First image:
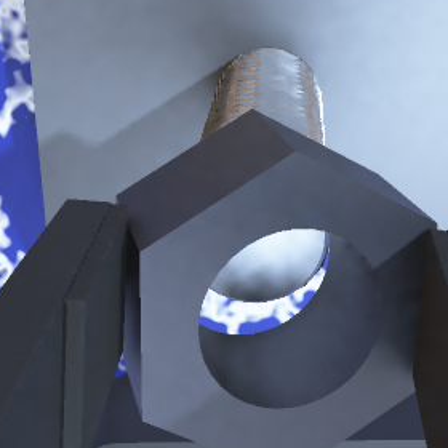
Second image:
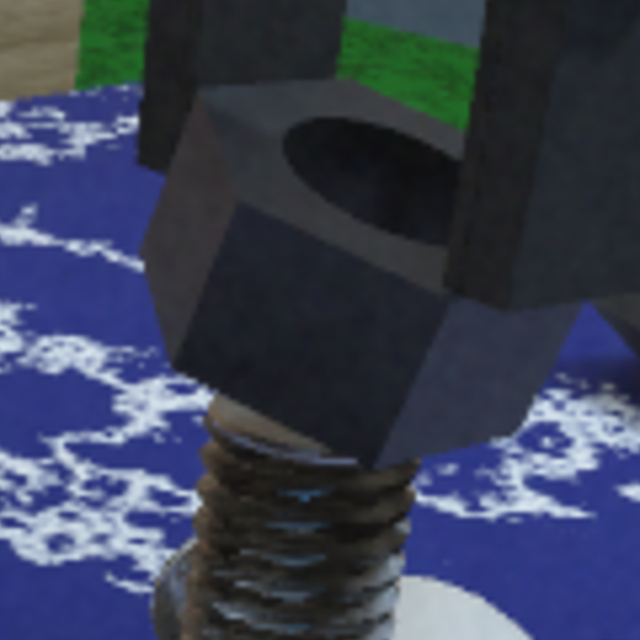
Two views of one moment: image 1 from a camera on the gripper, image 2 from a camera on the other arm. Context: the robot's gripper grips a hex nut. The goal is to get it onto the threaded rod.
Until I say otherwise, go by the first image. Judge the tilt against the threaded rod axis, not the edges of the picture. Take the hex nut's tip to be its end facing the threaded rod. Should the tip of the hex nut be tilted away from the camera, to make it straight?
No
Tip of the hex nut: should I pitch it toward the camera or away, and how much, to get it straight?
Toward, 2°
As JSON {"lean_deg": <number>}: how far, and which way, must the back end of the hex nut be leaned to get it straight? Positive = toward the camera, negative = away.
{"lean_deg": -2}
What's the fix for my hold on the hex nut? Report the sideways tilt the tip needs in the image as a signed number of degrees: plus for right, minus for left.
18°
